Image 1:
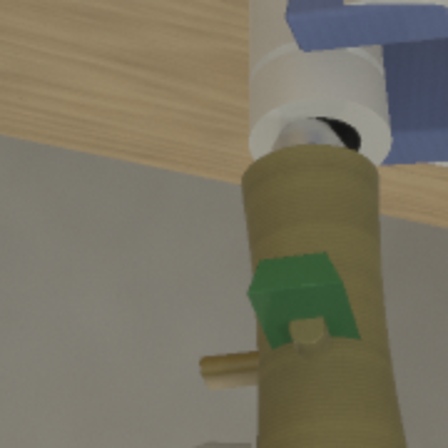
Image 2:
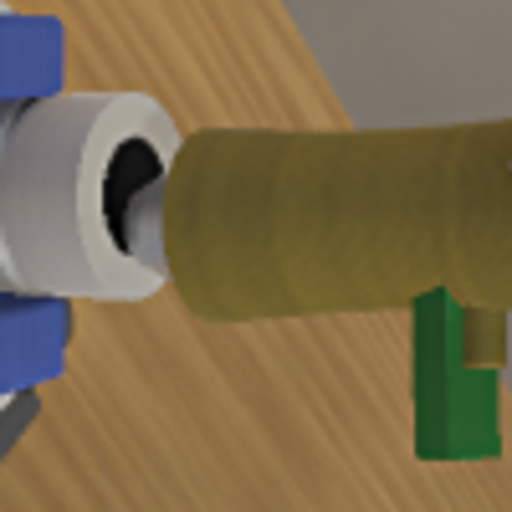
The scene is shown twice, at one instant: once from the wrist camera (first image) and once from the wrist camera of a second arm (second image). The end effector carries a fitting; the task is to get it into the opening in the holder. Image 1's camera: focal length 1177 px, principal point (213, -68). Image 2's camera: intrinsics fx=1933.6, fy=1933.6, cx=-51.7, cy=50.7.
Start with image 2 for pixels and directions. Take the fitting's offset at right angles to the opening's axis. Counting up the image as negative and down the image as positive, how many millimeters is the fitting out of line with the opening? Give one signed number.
+3 mm

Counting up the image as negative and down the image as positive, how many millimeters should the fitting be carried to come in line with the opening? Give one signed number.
-3 mm

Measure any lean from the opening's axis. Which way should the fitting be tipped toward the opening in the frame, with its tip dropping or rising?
rising

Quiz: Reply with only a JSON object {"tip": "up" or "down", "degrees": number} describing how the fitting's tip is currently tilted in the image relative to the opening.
{"tip": "down", "degrees": 4}

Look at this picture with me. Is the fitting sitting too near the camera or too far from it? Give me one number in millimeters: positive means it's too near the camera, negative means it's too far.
-1 mm
